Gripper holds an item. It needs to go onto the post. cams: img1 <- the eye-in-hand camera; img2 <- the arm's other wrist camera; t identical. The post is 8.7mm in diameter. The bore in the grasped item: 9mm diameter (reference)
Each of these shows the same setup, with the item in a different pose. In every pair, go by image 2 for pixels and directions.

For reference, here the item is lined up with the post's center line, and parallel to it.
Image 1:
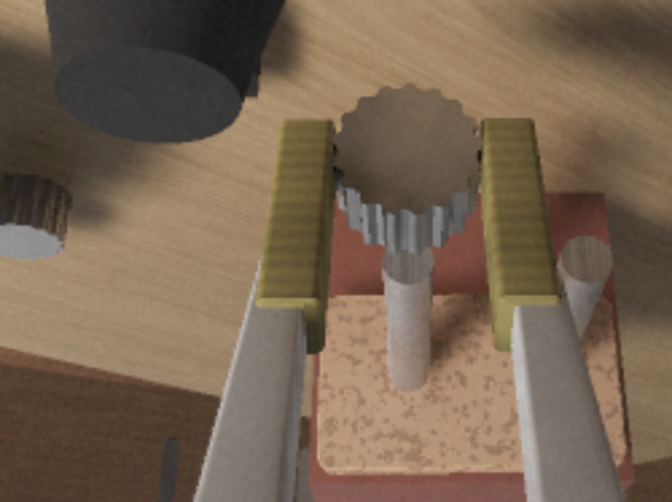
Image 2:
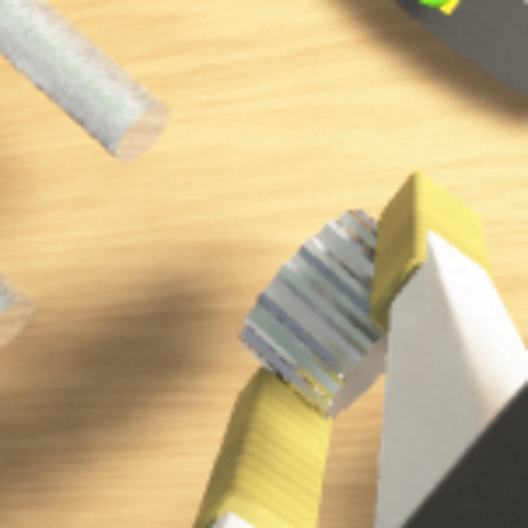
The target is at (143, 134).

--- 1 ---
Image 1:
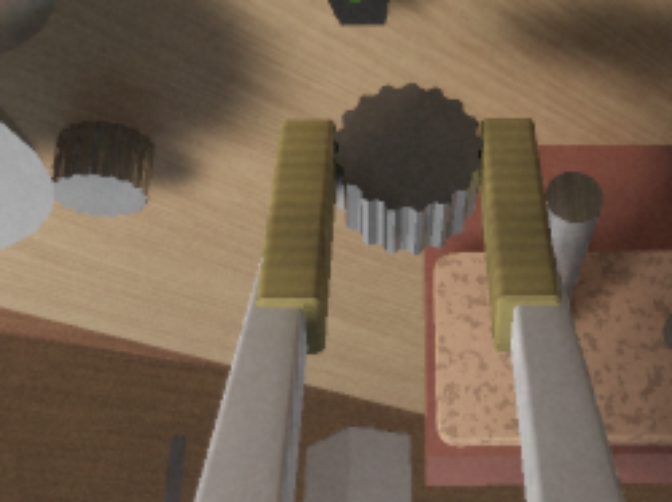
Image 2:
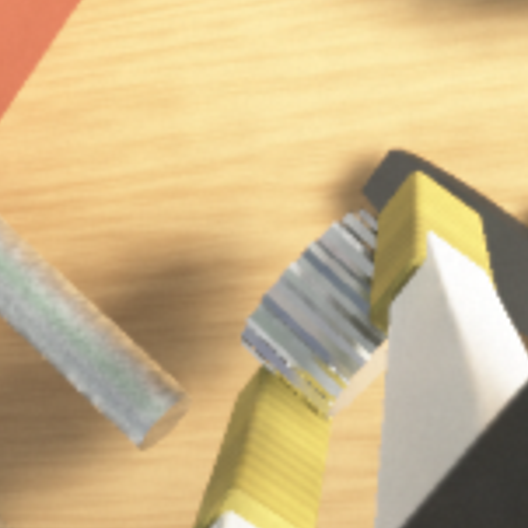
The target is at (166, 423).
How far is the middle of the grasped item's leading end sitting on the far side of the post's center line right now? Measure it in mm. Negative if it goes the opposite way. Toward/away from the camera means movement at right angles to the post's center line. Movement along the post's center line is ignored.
-9.4

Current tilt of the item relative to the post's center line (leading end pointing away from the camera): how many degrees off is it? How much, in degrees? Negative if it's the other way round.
-3

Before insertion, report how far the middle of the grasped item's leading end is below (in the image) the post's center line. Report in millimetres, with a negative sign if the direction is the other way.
-23.2

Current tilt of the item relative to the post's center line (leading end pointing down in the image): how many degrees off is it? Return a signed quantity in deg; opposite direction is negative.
-1

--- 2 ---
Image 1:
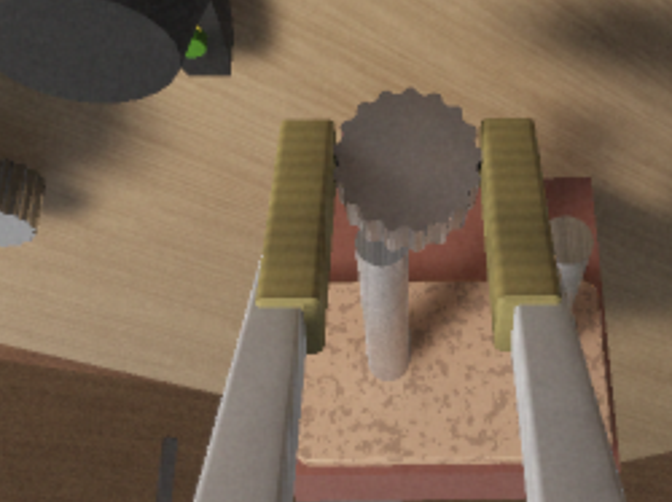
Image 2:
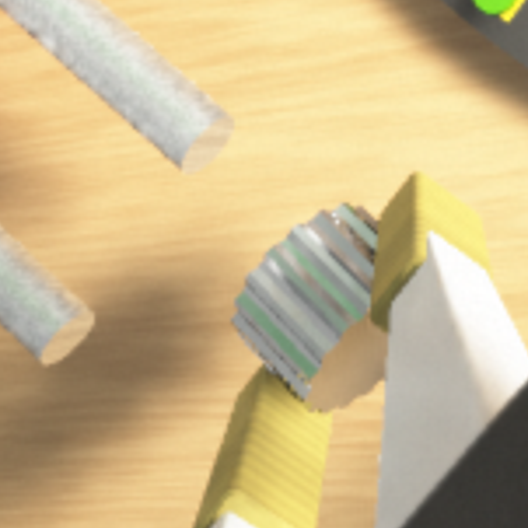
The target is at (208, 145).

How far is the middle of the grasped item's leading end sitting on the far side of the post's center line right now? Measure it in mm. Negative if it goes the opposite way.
2.4

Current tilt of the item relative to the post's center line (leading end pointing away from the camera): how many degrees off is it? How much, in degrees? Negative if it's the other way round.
11

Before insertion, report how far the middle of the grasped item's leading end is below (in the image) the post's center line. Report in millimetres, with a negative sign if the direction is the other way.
3.7
